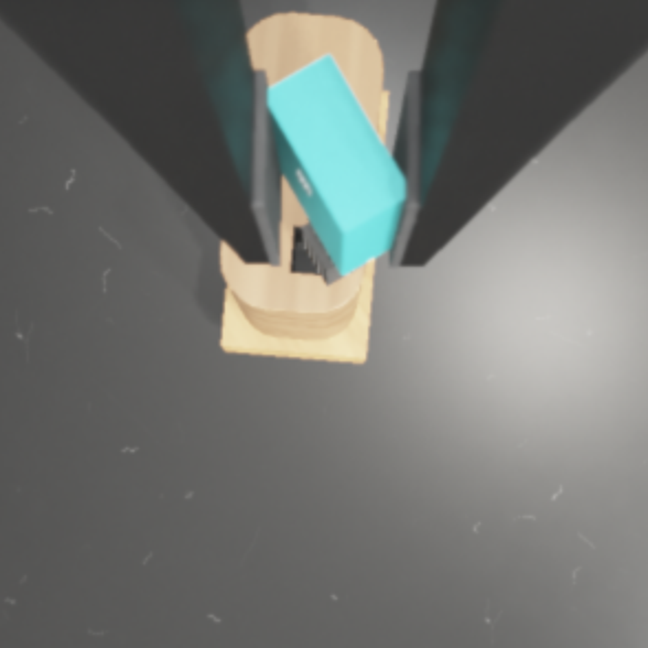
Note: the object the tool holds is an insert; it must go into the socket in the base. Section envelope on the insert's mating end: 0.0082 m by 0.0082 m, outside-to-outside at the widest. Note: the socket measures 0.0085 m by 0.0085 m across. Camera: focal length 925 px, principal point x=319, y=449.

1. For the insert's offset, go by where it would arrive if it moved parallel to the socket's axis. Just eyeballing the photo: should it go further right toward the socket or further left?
It should go further left.
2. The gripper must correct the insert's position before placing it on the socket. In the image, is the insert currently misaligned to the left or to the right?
To the right
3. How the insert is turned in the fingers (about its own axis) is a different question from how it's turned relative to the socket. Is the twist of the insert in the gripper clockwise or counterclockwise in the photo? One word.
counterclockwise
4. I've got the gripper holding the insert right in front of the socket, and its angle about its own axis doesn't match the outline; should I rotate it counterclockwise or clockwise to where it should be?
Rotate it 35° clockwise.
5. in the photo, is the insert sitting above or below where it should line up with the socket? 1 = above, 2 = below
2
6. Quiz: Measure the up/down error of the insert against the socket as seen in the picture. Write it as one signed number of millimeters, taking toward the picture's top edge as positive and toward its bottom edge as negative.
-3.3 mm
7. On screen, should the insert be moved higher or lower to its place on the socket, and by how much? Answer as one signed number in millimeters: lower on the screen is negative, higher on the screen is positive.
+3.3 mm
